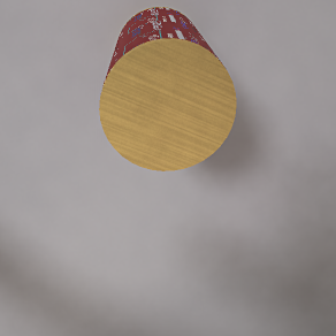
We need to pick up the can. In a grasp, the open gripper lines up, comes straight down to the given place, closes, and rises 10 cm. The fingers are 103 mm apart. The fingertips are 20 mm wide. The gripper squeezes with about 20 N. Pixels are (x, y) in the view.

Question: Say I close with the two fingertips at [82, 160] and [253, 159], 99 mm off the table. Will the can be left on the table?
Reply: Yes.
